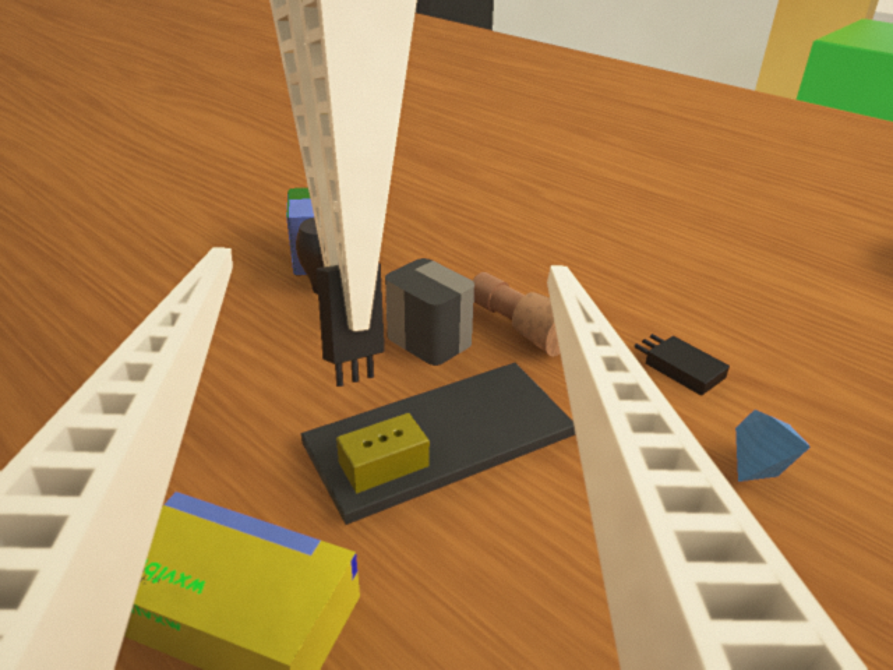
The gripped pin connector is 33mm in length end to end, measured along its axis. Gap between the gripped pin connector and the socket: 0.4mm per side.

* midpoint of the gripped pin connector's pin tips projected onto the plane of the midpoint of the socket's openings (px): (360, 446)
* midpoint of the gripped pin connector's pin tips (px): (355, 381)
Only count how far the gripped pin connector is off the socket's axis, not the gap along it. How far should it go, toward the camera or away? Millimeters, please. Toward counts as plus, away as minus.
-3.0 mm
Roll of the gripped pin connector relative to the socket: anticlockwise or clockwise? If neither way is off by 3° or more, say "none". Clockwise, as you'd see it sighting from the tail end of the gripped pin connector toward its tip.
anticlockwise
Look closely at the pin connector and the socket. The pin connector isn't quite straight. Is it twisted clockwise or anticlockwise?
anticlockwise
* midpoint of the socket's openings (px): (382, 438)
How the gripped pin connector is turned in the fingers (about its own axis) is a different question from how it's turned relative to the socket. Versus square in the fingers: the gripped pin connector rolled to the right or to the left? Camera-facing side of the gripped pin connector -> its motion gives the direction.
right
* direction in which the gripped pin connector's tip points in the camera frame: [0.02, 0.96, 0.27]
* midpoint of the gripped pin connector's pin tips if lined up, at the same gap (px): (379, 373)
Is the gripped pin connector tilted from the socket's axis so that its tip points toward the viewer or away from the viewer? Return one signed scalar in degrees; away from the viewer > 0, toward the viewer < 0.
-20
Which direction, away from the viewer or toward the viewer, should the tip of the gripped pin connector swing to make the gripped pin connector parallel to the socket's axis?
away
